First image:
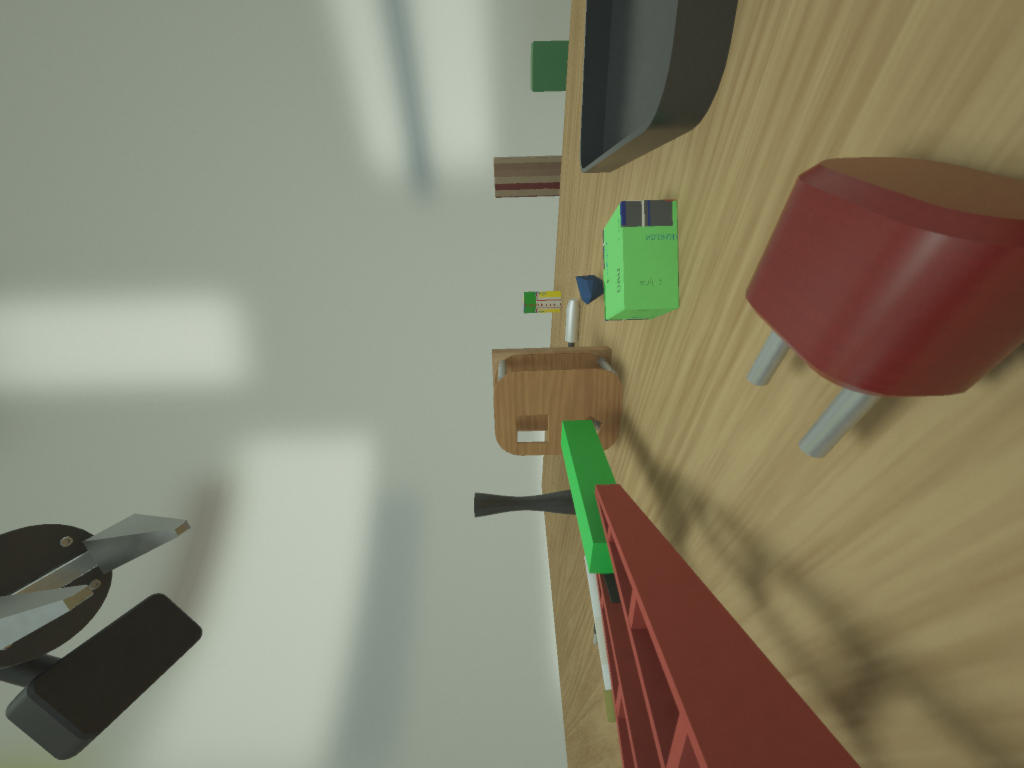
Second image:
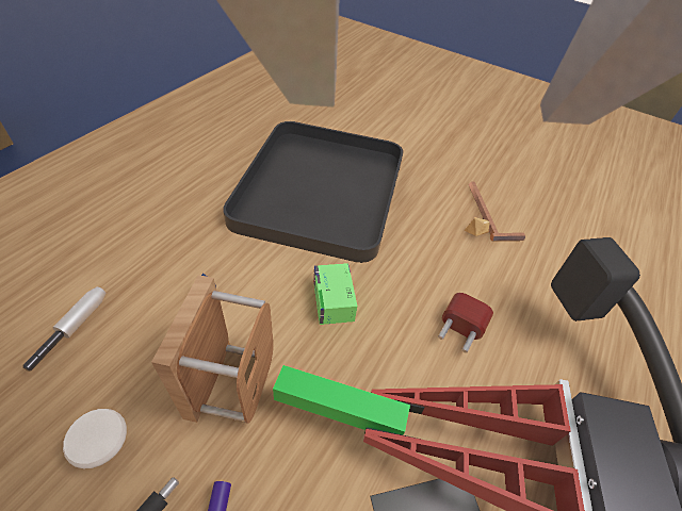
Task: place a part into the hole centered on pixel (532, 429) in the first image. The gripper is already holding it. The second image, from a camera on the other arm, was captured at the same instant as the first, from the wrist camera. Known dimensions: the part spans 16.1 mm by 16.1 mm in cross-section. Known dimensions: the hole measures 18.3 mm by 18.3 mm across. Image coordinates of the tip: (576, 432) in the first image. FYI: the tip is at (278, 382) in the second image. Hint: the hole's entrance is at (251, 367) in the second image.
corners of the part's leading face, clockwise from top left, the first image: (562, 420), (591, 420), (589, 444), (560, 444)
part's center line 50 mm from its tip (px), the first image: (595, 498)
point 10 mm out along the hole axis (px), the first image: (533, 437)
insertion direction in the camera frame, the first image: [-0.01, -0.35, 0.94]
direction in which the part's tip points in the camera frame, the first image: [-0.01, -0.45, 0.89]
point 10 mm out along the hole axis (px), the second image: (268, 370)
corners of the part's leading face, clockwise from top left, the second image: (283, 364), (283, 376), (273, 400), (272, 388)
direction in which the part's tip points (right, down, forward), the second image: [-0.96, -0.26, 0.14]
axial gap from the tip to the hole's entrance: 13.5 mm
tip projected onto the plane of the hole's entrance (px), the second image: (257, 377)
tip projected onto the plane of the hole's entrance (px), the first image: (572, 421)

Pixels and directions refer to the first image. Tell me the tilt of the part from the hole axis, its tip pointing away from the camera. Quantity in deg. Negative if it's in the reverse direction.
-6

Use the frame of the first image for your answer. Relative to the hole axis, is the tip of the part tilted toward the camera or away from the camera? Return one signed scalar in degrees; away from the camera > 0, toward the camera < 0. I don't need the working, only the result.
-6

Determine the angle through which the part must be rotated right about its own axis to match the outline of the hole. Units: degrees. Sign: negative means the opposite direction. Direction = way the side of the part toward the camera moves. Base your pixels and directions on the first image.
-1

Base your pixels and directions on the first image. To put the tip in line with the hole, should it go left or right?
left

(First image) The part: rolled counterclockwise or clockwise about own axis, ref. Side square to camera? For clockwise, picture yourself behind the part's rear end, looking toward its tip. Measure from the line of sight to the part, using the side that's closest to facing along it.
clockwise

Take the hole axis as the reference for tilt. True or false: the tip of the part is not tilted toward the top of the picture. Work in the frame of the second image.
False

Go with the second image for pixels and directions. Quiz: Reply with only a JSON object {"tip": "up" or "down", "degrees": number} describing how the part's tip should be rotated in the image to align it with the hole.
{"tip": "down", "degrees": 5}
